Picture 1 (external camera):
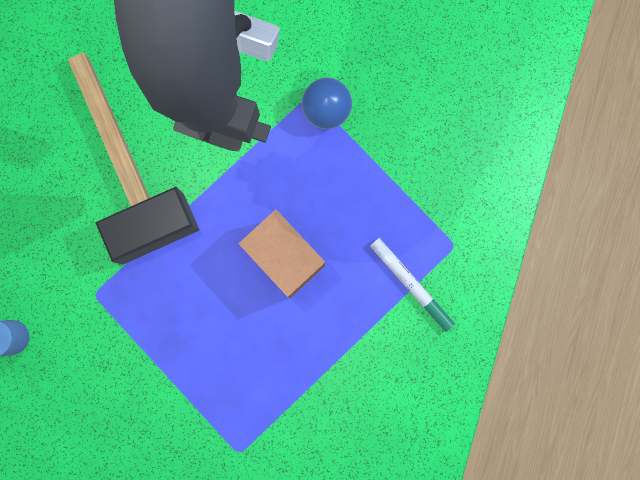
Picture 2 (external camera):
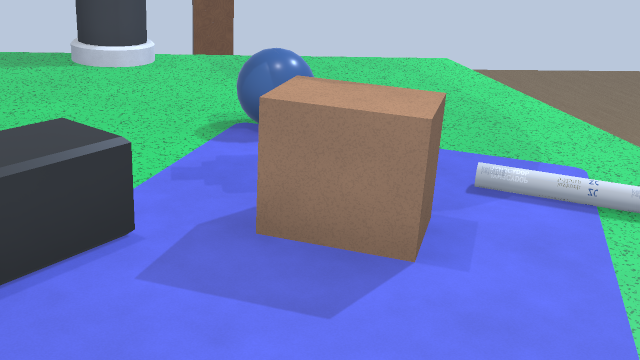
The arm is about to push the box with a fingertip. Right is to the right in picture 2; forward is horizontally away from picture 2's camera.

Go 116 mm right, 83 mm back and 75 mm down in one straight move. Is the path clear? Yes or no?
Yes
